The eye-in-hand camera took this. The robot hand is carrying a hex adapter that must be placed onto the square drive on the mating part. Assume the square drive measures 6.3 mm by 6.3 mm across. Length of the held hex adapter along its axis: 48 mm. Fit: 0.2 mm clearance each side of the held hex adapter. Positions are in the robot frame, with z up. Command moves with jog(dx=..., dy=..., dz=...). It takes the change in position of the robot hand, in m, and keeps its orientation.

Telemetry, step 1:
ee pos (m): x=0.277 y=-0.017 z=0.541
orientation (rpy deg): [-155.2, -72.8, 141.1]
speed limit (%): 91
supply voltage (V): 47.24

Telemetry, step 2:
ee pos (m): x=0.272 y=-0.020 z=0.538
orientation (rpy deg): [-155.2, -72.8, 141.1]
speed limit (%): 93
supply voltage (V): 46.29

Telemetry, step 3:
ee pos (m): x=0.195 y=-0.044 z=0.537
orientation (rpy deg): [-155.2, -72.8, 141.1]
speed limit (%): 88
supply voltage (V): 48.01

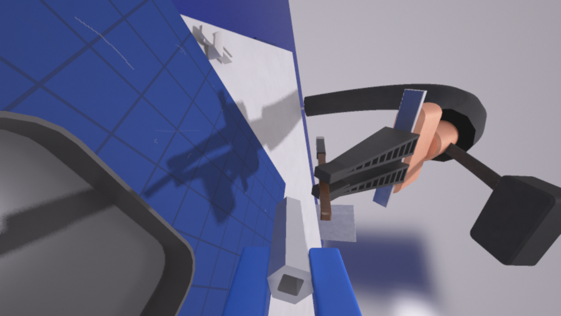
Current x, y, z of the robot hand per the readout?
x=0.195 y=-0.044 z=0.537
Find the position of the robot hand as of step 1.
x=0.277 y=-0.017 z=0.541
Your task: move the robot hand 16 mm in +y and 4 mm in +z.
jog(dx=0.000, dy=0.016, dz=0.004)
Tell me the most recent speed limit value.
88%
